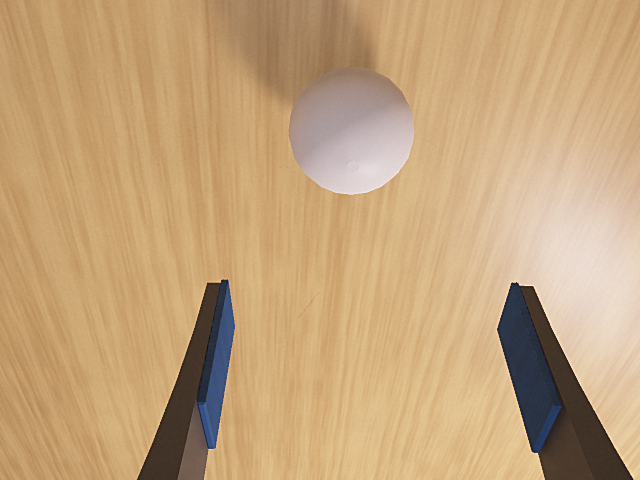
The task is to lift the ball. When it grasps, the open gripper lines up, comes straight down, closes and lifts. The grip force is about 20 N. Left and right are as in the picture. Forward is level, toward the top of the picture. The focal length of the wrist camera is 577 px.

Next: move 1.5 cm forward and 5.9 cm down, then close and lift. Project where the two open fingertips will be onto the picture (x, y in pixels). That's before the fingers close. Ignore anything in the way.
(254, 119) and (469, 120)

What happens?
It's held firmly, and lifts cleanly.

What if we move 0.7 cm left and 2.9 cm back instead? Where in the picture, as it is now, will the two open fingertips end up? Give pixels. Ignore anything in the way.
(215, 377) and (452, 380)

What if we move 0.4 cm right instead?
(248, 303) and (520, 306)

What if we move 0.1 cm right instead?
(236, 303) and (507, 305)

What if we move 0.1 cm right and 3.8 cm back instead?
(249, 399) and (476, 402)

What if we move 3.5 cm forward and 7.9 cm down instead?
(254, 22) and (466, 24)

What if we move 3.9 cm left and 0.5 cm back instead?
(70, 317) and (333, 320)
